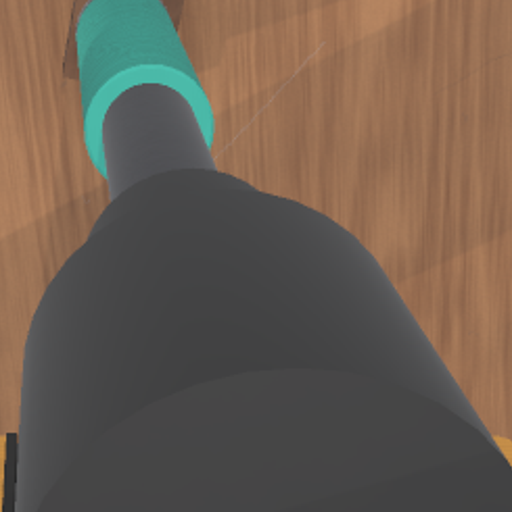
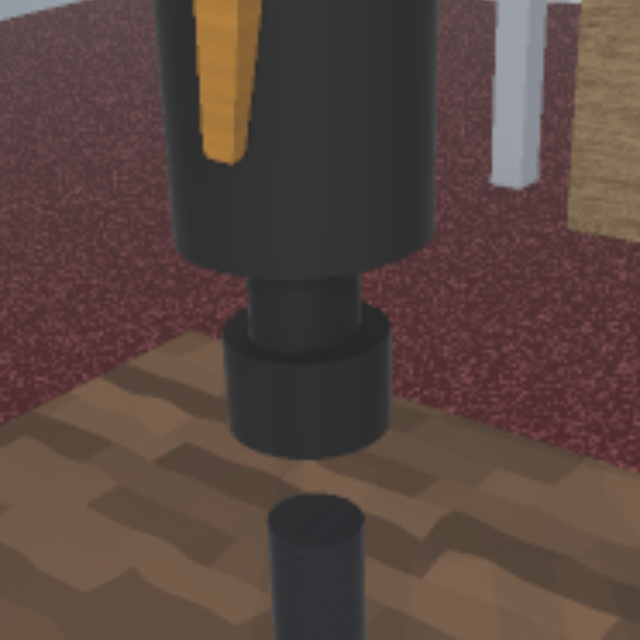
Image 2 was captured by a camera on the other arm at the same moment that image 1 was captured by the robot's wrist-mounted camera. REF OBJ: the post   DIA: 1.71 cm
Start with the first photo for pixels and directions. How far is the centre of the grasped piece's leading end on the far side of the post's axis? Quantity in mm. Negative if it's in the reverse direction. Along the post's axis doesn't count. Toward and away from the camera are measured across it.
-0.5
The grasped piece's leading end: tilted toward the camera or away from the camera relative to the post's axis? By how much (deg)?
0 degrees
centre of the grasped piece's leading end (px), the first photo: (187, 273)
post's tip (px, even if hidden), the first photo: (175, 231)
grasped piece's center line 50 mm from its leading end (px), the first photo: (232, 444)
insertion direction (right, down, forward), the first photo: [0.00, -0.45, 0.89]
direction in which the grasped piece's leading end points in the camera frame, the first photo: [0.00, -0.45, 0.89]
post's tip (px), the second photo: (315, 518)
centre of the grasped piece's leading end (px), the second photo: (309, 419)
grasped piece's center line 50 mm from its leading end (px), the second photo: (298, 129)
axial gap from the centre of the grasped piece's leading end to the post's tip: 19.8 mm
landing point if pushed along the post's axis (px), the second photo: (312, 518)
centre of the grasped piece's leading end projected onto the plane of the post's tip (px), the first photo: (175, 228)
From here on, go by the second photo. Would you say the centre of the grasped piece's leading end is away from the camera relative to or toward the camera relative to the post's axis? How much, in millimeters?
away, 0.2 mm
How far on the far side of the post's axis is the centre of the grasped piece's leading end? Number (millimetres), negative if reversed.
+0.2
